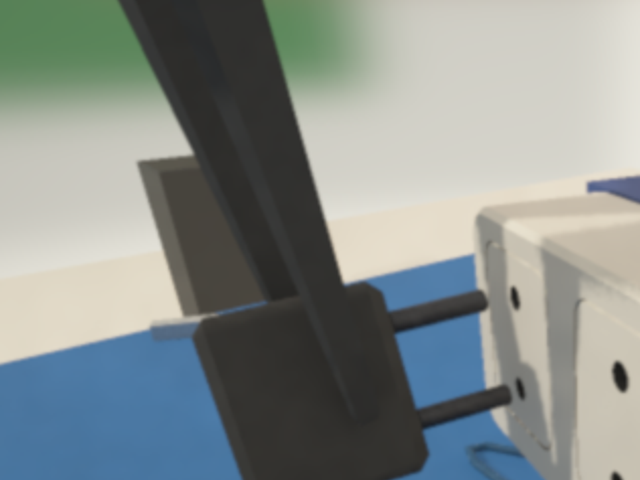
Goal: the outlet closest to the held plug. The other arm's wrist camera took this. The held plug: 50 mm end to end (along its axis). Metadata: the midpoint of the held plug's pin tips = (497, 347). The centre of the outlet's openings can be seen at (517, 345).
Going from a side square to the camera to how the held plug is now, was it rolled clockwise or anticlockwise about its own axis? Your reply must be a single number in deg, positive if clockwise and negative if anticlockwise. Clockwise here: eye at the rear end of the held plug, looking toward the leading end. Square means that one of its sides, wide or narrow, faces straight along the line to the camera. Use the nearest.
6.2
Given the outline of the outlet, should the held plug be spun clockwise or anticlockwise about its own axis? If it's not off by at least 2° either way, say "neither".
Clockwise
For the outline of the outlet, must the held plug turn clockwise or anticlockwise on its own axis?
Clockwise
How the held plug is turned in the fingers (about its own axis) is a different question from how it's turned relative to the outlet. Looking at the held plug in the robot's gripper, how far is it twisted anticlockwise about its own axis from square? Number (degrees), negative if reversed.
12.6
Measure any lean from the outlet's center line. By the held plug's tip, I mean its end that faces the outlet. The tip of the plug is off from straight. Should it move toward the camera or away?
away
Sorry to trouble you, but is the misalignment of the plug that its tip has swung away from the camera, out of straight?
No
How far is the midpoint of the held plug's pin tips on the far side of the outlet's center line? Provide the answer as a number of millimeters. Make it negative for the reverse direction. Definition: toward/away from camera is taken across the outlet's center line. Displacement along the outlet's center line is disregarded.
2.8
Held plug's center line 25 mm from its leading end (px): (370, 381)
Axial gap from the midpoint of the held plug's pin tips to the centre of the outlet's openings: 3.2 mm
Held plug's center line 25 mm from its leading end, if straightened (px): (369, 374)
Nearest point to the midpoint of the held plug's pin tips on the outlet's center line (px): (502, 348)
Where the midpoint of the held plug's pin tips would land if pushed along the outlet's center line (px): (512, 344)
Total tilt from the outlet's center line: 7.4°
